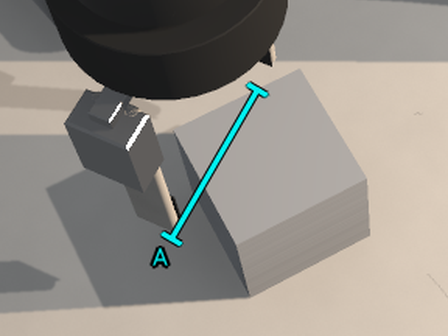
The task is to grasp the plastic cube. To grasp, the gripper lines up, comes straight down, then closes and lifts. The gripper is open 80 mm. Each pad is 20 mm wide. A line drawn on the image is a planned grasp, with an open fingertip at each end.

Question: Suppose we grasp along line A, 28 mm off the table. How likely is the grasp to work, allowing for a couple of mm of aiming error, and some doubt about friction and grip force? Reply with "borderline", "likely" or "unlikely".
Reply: unlikely
